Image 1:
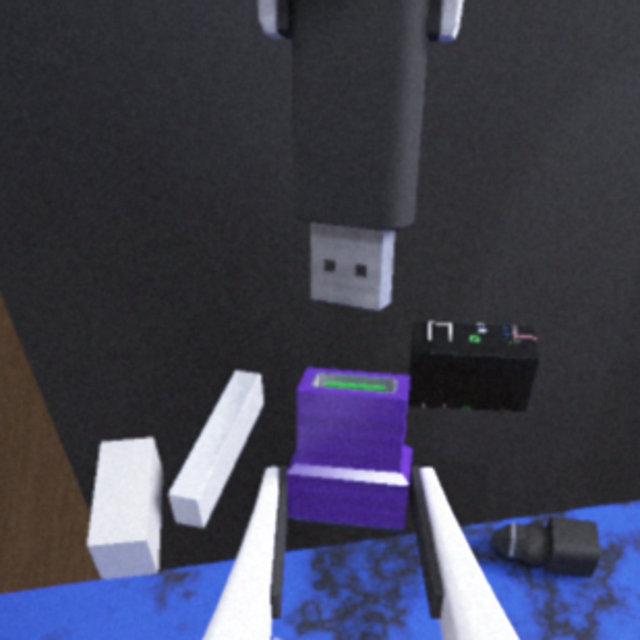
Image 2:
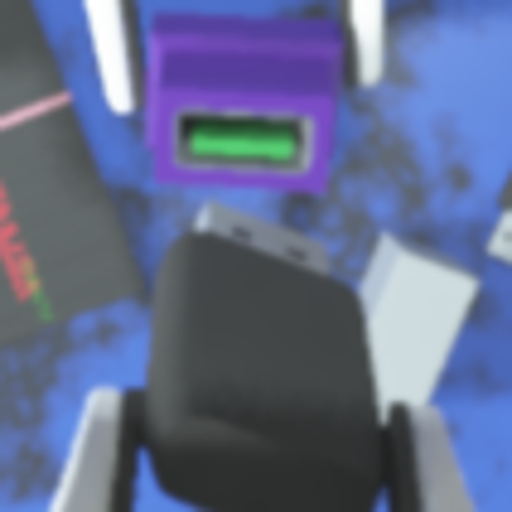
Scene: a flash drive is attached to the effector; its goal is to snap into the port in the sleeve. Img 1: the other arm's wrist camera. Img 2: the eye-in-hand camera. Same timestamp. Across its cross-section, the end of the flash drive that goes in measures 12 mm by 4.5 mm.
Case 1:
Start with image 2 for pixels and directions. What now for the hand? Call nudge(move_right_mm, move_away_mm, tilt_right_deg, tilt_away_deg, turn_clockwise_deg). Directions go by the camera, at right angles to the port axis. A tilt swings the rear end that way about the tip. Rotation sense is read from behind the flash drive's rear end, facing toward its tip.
nudge(-1.5, -5.9, 0, 0, -19)
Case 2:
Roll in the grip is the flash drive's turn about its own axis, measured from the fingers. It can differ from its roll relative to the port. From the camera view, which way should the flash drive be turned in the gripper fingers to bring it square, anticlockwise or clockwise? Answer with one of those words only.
anticlockwise
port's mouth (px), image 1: [354, 383]
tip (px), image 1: [350, 301]
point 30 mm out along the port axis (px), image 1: [363, 178]
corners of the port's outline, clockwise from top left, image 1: [318, 373], [395, 379], [393, 392], [313, 386]
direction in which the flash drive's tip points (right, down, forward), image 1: [-0.02, 0.85, 0.53]
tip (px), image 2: [258, 241]
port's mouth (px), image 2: [242, 141]
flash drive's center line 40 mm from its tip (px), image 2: [264, 451]
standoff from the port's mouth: 11 mm
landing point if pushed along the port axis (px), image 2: [258, 198]
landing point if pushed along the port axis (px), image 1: [347, 368]
